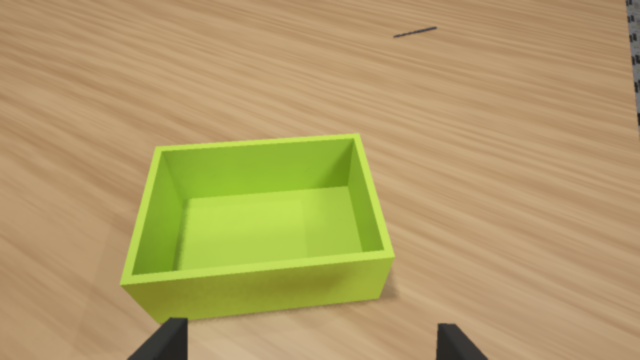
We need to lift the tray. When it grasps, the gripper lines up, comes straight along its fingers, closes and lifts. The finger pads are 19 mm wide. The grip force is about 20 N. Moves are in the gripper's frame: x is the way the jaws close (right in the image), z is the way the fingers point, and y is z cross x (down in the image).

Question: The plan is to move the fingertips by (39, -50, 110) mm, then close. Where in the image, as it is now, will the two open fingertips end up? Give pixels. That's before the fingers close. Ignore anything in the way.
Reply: (315, 174) and (442, 177)

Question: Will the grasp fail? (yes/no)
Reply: no
